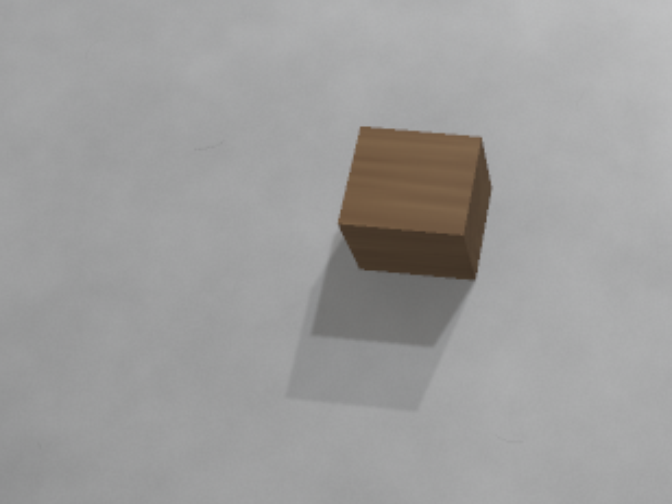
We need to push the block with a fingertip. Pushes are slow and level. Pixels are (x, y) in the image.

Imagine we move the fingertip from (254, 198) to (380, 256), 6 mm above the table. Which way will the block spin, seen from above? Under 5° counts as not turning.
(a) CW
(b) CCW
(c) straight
b
